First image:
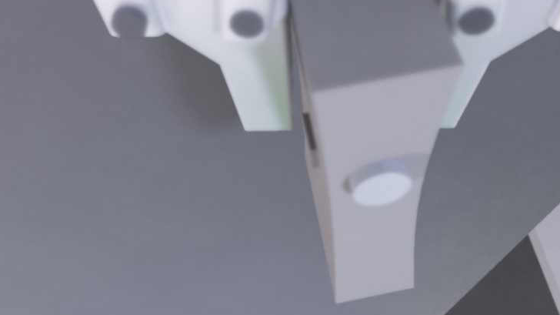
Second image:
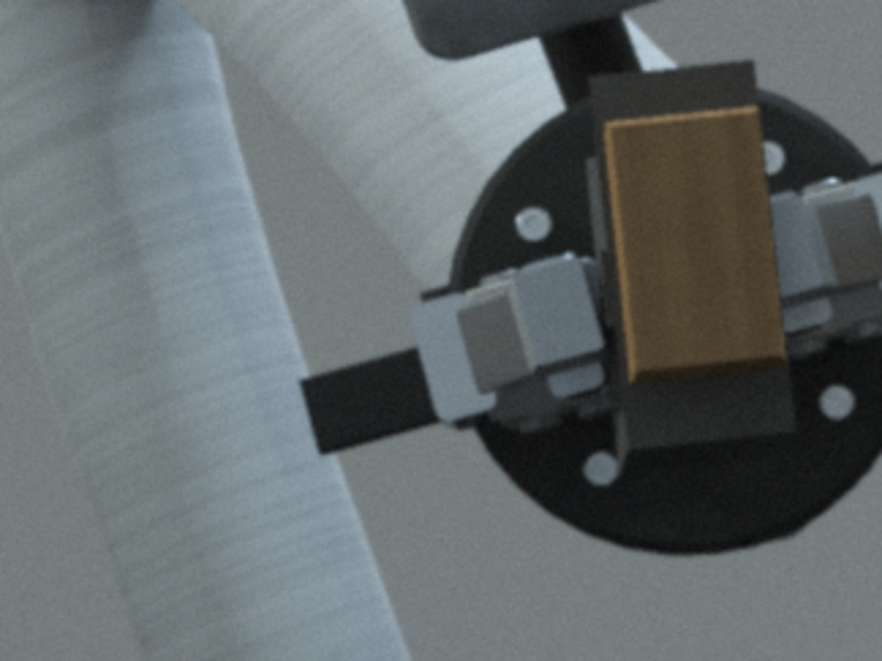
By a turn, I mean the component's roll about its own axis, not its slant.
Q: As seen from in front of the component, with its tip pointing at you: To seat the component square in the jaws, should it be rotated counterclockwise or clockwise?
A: Counterclockwise
